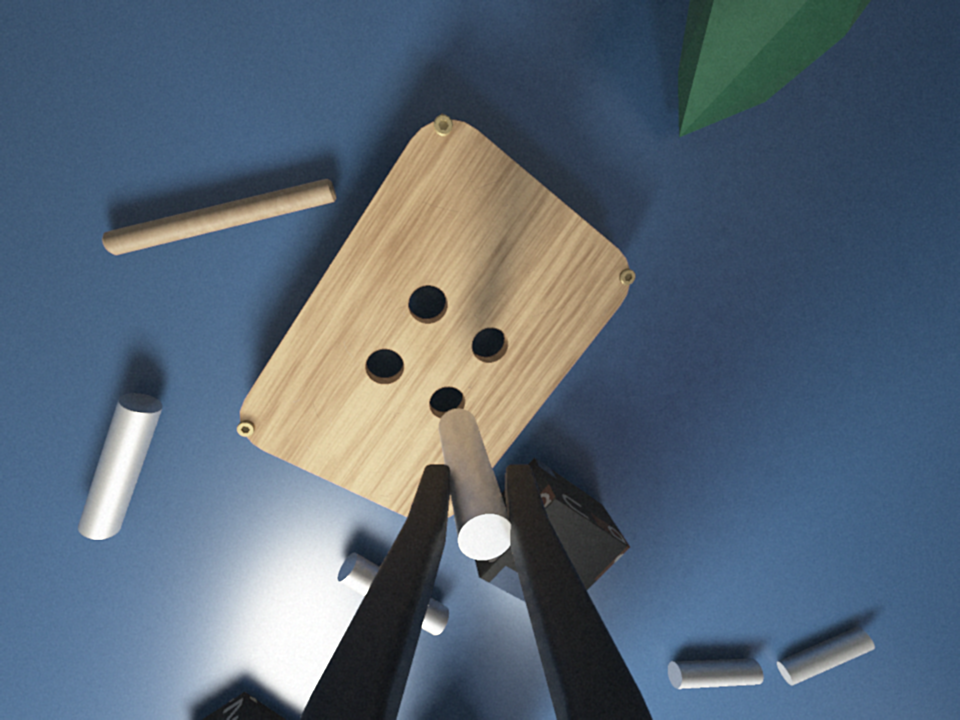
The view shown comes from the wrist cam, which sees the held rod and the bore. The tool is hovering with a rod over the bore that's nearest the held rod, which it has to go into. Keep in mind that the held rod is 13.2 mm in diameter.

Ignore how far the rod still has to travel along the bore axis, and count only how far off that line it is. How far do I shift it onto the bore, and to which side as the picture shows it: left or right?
1 mm to the left
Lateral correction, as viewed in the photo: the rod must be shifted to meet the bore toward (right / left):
Left
